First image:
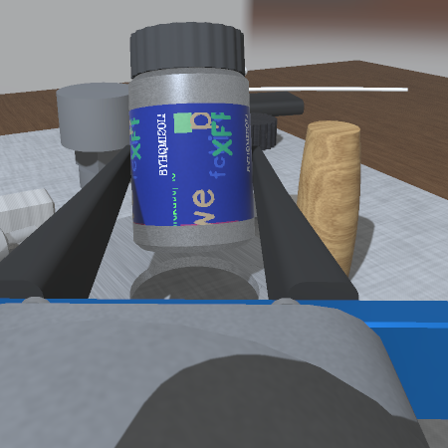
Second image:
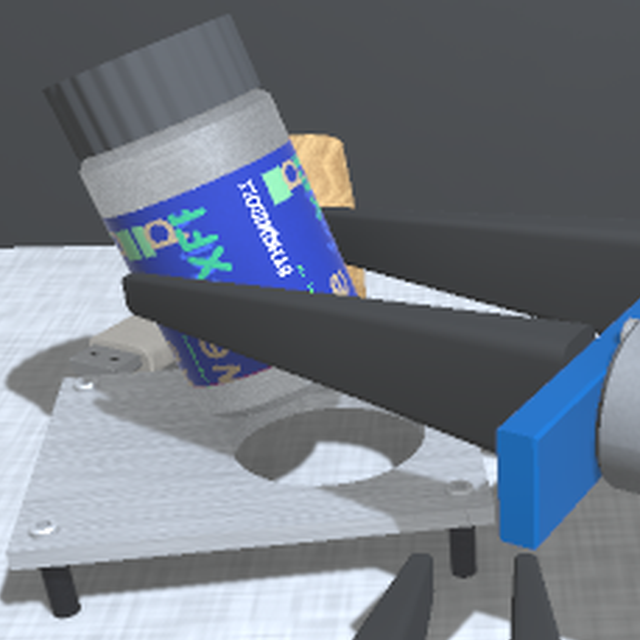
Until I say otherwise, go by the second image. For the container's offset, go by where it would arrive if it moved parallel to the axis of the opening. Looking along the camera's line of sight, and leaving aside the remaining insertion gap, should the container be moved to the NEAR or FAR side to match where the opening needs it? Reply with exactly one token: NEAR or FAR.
NEAR
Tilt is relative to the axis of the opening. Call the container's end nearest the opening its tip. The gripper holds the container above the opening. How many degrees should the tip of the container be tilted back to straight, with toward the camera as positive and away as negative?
-11°
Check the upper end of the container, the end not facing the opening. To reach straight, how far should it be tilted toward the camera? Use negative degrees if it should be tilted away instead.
11°
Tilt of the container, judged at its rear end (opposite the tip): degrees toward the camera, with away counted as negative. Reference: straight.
-11°
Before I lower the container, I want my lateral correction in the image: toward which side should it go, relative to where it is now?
The right.
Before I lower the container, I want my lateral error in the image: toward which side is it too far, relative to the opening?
The left.
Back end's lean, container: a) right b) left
b
